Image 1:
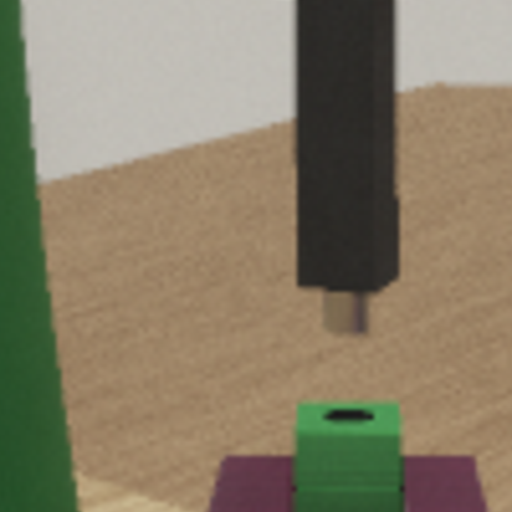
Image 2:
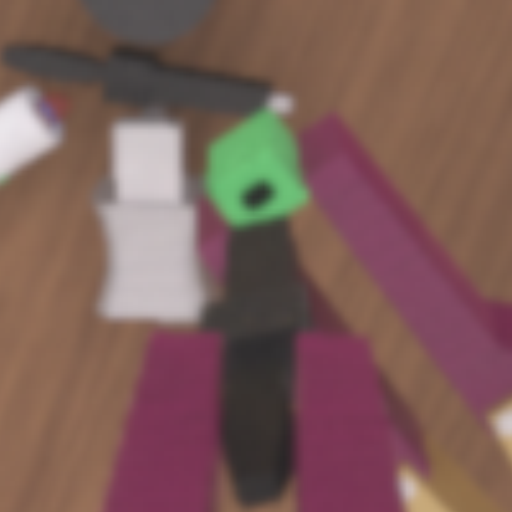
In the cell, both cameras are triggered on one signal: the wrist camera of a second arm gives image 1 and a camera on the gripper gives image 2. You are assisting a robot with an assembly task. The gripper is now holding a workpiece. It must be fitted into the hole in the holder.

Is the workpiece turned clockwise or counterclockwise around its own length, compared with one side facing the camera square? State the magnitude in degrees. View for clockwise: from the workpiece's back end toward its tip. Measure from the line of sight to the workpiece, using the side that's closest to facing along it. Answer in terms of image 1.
Unclear from this view: probably between 59 degrees clockwise and 7 degrees clockwise. I'd look again from closer, or from another side.
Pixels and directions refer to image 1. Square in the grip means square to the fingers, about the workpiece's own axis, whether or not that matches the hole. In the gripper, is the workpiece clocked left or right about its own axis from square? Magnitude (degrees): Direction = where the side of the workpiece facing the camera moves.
Can't tell exactly from this view: somewhere between 2 degrees right and 40 degrees right. I'd look again from closer, or from another side.
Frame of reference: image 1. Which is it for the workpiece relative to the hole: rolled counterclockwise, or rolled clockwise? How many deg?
Can't tell exactly from this view: probably between 52 degrees clockwise and 15 degrees clockwise. A closer look or another angle would help.
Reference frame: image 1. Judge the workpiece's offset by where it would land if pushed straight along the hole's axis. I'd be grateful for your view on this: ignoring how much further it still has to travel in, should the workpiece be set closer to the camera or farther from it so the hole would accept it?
farther
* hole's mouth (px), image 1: (348, 415)
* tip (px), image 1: (348, 331)
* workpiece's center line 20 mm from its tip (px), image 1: (347, 158)
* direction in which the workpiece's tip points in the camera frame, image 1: [0.01, 0.98, 0.19]
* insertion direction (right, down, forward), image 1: [0.00, 0.98, 0.19]
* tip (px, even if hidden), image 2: (264, 228)
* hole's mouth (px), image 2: (257, 195)
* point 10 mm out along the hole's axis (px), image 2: (256, 217)
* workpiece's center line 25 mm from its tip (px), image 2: (262, 291)
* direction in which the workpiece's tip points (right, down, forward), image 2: [0.01, -0.25, 0.97]
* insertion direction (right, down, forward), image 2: [0.01, -0.25, 0.97]
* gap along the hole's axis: 11 mm
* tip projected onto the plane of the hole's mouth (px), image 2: (264, 204)
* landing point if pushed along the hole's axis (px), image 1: (348, 421)
